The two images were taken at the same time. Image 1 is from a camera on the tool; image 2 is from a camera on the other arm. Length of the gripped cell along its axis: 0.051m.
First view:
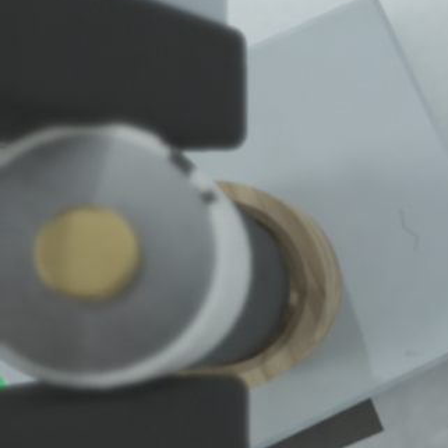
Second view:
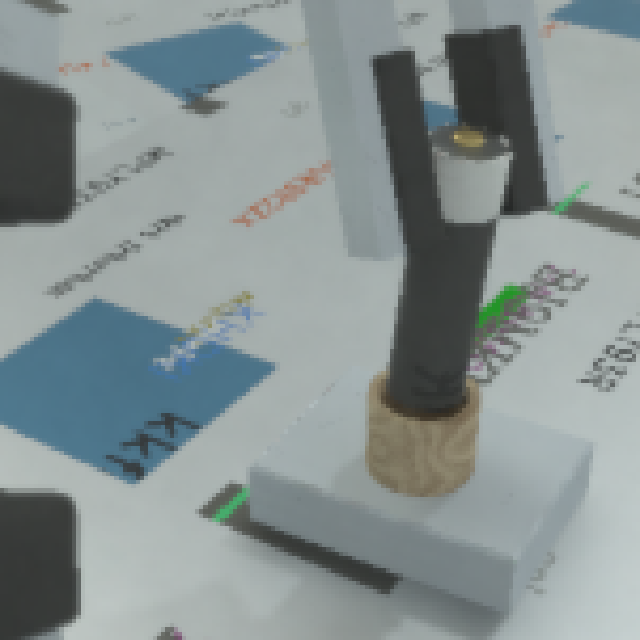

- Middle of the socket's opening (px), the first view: [215, 288]
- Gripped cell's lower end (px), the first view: [213, 287]
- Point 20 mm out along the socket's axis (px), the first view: [163, 291]
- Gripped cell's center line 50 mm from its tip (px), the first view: [90, 253]
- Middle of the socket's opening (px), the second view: [424, 393]
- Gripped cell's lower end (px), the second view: [424, 389]
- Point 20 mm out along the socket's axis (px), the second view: [430, 298]
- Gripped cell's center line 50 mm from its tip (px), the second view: [468, 142]
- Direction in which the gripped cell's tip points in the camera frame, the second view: [-0.15, 0.81, 0.56]
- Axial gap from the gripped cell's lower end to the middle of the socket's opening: 0.7 mm
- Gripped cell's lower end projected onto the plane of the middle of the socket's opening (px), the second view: [424, 392]
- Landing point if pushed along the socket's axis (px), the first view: [215, 287]
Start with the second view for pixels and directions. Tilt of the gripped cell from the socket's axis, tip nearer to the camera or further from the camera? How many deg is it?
Further, 1°
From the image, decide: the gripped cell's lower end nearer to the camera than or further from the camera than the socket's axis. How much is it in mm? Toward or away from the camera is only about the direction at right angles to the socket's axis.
Further, 0.1 mm
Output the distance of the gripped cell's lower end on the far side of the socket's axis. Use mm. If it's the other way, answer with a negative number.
0.1
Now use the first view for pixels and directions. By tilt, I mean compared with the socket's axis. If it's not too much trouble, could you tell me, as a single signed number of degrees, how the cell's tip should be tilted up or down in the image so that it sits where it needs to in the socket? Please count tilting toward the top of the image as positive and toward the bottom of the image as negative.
+3°
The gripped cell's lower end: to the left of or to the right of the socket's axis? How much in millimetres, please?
0.0 mm
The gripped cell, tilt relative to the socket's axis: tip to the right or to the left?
Left
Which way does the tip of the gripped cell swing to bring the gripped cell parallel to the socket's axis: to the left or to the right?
Right
